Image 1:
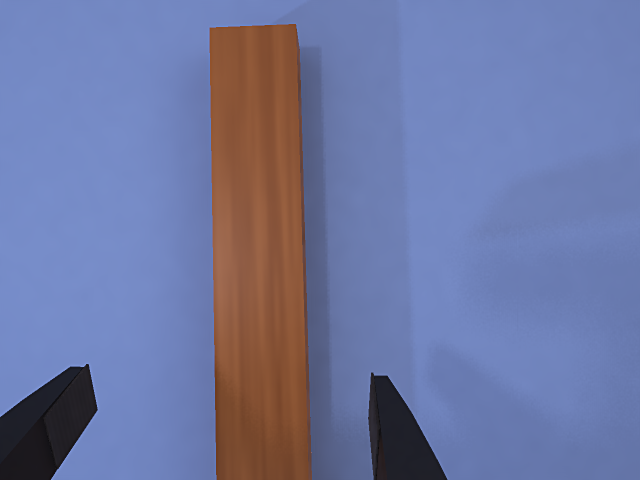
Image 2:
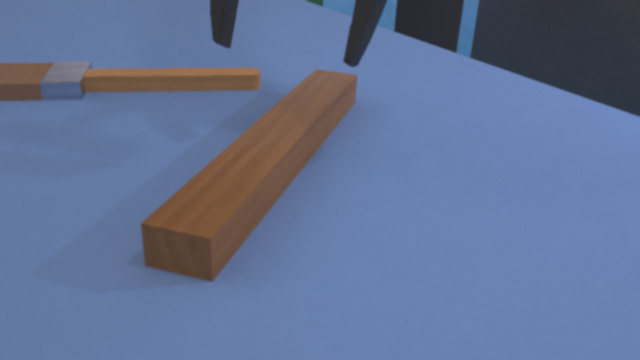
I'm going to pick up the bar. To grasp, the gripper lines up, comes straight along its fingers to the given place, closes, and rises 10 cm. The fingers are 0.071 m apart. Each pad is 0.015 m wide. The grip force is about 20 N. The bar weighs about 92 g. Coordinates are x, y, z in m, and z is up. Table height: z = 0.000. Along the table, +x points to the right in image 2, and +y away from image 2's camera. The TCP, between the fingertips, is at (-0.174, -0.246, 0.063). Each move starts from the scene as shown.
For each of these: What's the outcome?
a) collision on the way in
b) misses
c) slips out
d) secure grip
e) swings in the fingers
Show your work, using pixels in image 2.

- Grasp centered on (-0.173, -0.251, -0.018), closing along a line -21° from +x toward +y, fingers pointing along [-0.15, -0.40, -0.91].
Open fingertips: (229, 180) and (340, 204)
Their height above the table: -0.018 m
Way in: a finger hits the table at (240, 143).
Answer: a

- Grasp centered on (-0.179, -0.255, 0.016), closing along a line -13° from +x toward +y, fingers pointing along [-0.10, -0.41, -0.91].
Open fingertips: (213, 132) and (335, 149)
Their height above the table: 0.016 m
Way in: clear.
The fingers overlap it by 0.009 m from their tips.
Width at the pads: 0.031 m
Once gripped, the pads press on it head-on.
Weight: about 92 g
Center of mass: (278, 145)
The pads can hold that.
Answer: d

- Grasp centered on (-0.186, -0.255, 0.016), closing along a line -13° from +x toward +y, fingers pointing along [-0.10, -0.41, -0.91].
Open fingertips: (201, 133) and (323, 149)
Their height above the table: 0.016 m
Way in: clear.
The fingers overlap it by 0.009 m from their tips.
Width at the pads: 0.032 m
Once gripped, the pads press on it head-on.
Weight: about 92 g
Center of mass: (278, 145)
The pads can hold that.
Answer: d

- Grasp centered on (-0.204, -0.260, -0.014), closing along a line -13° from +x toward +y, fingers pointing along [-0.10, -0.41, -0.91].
Open fingertips: (170, 182) and (287, 200)
Their height above the table: -0.014 m
Way in: a finger hits the bar at (301, 127).
Answer: a

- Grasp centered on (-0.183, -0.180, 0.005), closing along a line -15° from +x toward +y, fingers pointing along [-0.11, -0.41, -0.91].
Open fingertips: (225, 104) and (325, 118)
Their height above the table: 0.005 m
Way in: a finger hits the bar at (332, 88).
Answer: a
